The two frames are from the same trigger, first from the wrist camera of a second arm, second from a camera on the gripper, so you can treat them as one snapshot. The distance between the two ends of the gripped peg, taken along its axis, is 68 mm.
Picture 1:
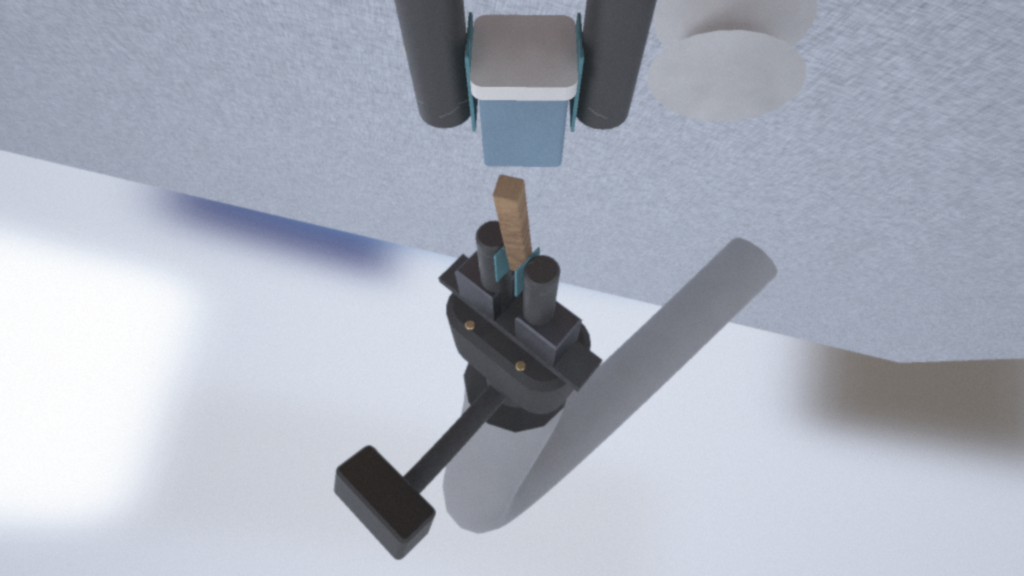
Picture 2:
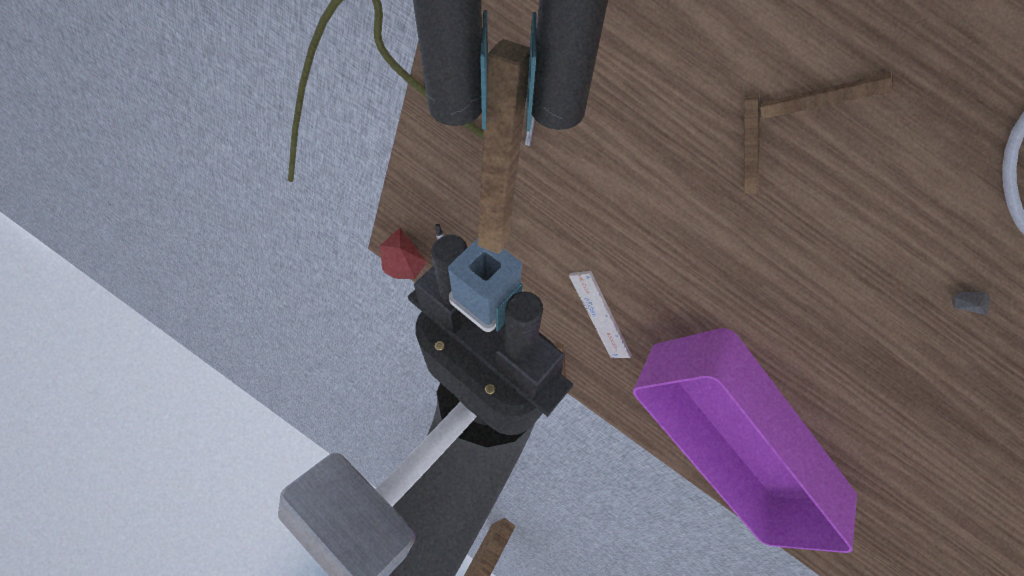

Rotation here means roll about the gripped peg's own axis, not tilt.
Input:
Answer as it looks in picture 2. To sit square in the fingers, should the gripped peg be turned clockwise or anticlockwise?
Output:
Anticlockwise
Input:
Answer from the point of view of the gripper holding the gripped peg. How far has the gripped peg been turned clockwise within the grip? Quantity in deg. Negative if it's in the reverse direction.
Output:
+23
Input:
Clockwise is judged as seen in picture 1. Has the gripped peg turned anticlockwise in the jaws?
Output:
Yes
